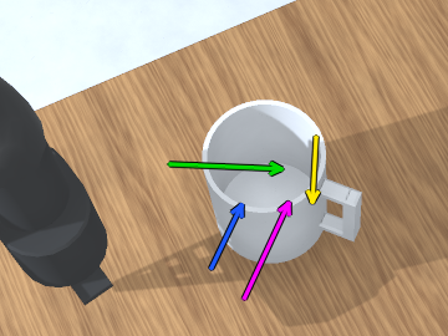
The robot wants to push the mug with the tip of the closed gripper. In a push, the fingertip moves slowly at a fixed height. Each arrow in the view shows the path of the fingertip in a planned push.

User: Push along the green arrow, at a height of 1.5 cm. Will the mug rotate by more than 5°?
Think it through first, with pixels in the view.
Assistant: The push goes from [169, 164] to [281, 168].
In the view, it goes mostly right.
The center of mass is at [276, 191]. Projected to the push's height, it's at [277, 206].
The push's line passes above the center of mass.
Pushing right, above the center of mass, turns it clockwise.
Answer: Yes.
